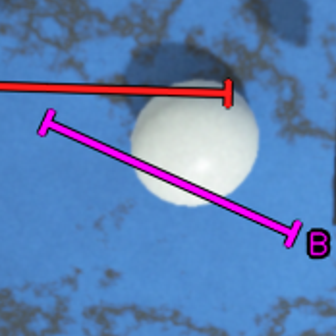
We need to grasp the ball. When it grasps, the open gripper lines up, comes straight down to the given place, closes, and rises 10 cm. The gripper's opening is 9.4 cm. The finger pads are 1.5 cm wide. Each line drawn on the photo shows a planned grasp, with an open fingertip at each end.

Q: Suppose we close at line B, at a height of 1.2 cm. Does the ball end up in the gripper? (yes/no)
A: no
